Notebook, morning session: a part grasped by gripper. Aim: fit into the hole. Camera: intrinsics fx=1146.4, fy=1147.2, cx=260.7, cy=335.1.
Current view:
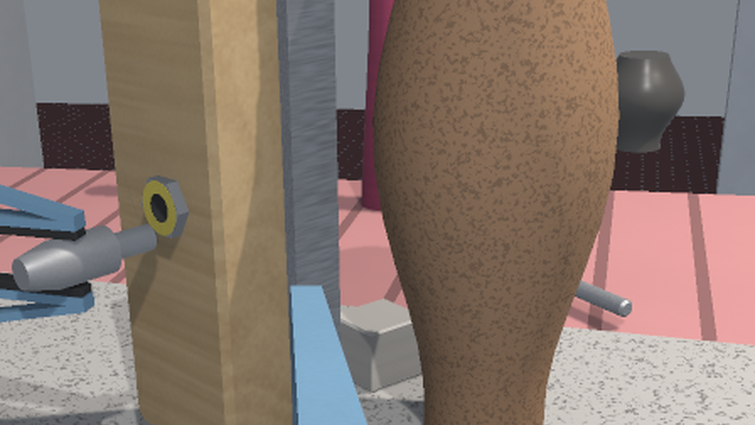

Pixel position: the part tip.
(152,236)
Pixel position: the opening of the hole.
(159,208)
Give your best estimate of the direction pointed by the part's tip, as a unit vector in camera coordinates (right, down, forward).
[0.76, -0.29, 0.58]
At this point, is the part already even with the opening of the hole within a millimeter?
Yes
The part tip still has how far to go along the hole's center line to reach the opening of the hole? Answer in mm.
0.1 mm
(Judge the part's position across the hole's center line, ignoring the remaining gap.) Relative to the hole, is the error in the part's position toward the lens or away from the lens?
Away from the lens
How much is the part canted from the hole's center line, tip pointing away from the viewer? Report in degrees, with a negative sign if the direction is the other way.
0
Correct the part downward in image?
No
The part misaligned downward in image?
Yes
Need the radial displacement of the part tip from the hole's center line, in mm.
7.4
